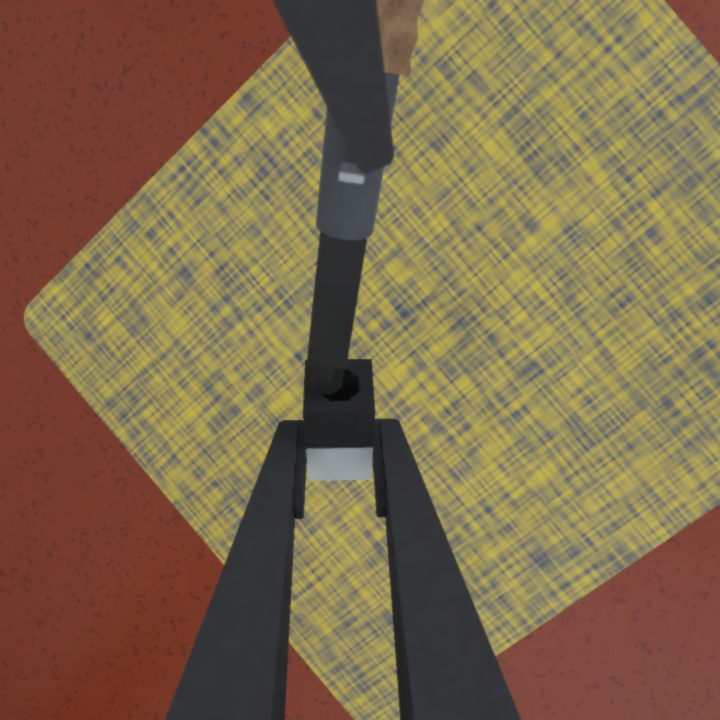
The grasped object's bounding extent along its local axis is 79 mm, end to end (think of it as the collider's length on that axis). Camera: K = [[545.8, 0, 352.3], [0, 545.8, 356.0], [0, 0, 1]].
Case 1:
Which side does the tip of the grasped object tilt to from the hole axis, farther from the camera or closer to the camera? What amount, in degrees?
closer, 6.9°

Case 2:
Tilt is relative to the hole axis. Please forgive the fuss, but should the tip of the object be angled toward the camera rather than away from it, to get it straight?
No

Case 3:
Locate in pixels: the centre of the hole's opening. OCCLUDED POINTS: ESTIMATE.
[338, 384]

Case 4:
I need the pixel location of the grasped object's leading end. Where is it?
[324, 382]

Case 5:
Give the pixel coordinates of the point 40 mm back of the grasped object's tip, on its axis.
[348, 198]

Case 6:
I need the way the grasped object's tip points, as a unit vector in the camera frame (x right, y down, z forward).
[-0.13, 0.77, 0.63]

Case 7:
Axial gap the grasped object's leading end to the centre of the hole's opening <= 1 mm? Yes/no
yes

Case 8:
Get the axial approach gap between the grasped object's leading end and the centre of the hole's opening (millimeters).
0.8 mm

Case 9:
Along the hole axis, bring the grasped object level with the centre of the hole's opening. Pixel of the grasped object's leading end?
[324, 384]

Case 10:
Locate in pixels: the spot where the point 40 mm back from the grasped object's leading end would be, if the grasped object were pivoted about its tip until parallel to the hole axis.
[317, 212]
